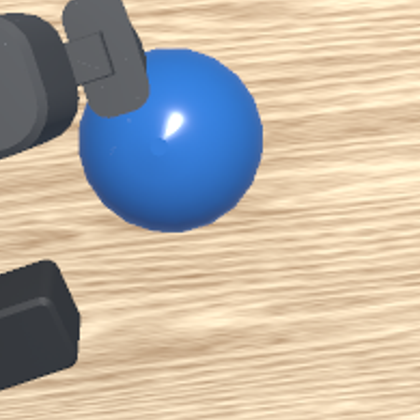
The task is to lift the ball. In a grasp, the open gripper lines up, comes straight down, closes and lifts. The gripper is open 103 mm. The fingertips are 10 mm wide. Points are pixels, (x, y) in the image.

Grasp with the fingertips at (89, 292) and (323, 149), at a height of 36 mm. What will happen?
A finger catches its edge, and pushes it aside.
